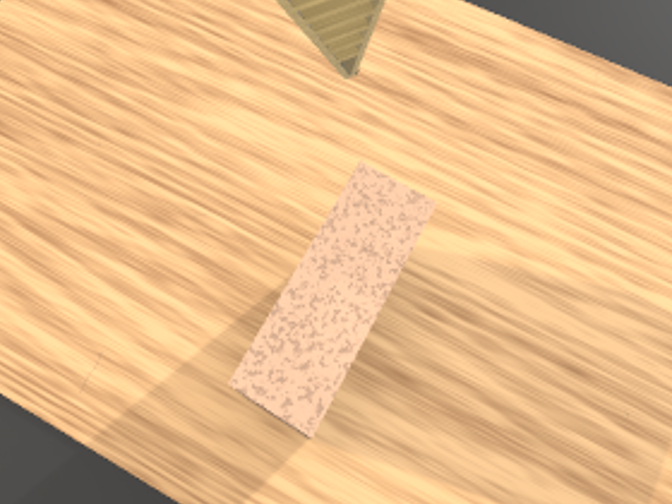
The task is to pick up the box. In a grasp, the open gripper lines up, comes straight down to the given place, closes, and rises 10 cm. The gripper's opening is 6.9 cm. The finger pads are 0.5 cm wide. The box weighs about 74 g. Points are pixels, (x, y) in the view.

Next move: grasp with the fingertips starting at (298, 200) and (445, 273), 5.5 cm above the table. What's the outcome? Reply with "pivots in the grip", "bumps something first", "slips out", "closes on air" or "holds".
holds
